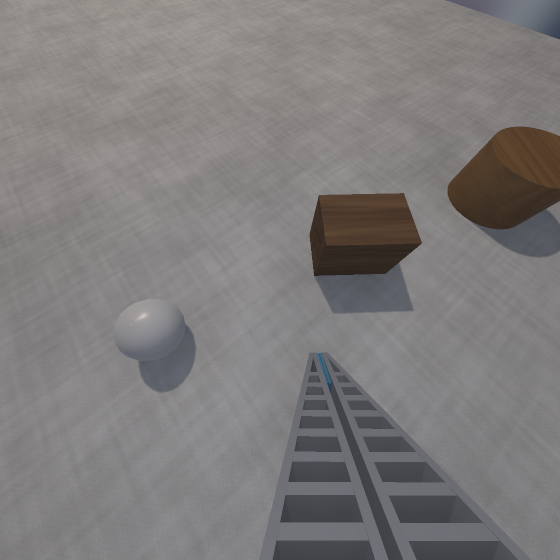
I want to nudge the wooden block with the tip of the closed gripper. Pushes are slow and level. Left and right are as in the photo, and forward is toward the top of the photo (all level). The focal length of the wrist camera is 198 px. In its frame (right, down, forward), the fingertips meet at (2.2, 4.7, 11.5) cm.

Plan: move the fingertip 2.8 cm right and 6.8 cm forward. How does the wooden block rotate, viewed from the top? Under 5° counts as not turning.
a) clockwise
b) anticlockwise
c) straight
c

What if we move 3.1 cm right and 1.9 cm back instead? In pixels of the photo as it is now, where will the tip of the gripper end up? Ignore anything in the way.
(376, 398)

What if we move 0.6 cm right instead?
(328, 361)
